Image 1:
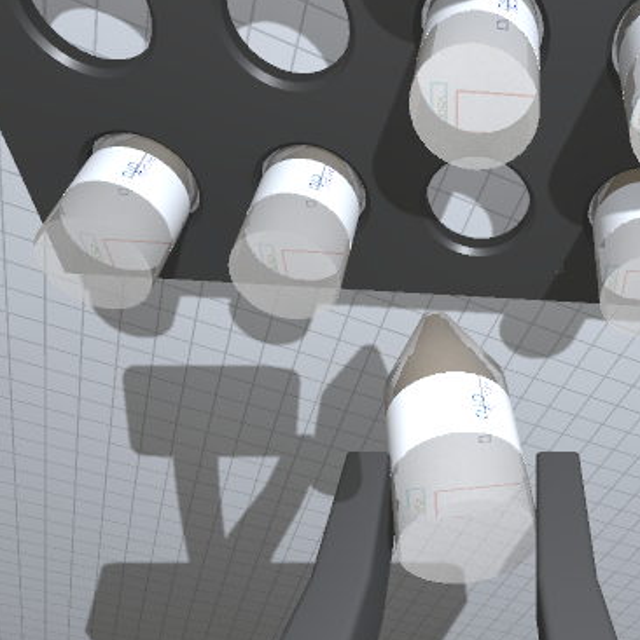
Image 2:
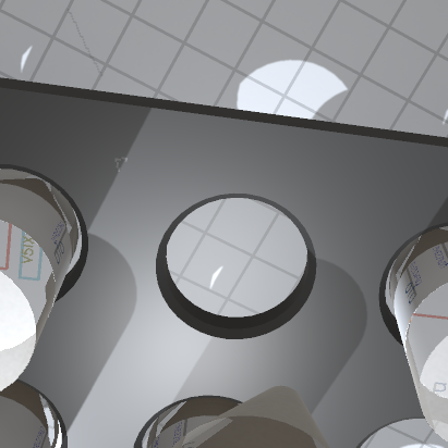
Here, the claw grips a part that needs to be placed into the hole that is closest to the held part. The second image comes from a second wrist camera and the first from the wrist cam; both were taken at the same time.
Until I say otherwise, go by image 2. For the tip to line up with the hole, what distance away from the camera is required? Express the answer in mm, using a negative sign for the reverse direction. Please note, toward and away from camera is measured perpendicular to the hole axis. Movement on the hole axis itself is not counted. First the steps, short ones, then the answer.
Image 2: tip at (282, 404), hole at (236, 268)
Image 1: tip at (434, 321), hole at (477, 207)
Let g be the gap along the axis, d the offset away from image 2's camera, and s the offset to the right in image 2
s ≈ 7.9 mm
In image 2 it looks 20.6 mm out along the axis: 0.43 g + 0.9 d - 0.04 s = 20.6
In image 1 it looks 26.5 mm out along the axis: 0.54 g - 0.83 d + 0.16 s = 26.5
Solving: g = 47.5 mm, d = 0.5 mm
Answer: -0.5

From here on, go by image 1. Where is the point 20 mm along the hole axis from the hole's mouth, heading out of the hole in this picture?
(474, 251)

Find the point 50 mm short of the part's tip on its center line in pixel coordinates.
(460, 485)

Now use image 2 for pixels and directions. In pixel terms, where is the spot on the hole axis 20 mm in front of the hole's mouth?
(234, 315)

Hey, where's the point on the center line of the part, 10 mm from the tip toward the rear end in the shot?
(271, 442)

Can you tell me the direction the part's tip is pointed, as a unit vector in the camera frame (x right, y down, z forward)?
[0.10, -0.27, 0.96]

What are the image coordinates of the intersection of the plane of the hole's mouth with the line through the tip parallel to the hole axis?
(276, 270)

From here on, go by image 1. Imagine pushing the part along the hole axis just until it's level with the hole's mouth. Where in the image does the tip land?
(448, 207)
